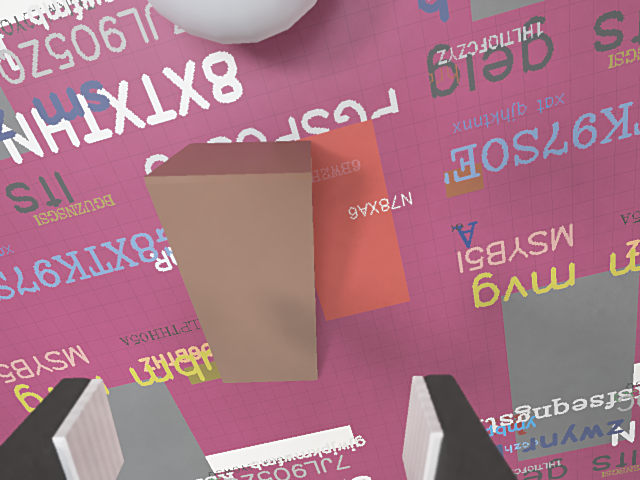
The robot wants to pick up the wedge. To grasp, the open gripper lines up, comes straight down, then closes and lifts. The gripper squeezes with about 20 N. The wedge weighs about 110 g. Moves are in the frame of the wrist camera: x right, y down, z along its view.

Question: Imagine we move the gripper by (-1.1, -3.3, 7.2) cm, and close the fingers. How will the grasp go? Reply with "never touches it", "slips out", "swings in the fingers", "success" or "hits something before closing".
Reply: success

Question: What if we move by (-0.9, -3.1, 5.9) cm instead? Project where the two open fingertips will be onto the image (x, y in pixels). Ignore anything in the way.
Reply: (171, 257) and (345, 257)

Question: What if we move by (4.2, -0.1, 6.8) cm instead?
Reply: (317, 337) and (479, 335)

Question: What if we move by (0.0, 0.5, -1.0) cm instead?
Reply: (86, 475) and (418, 470)
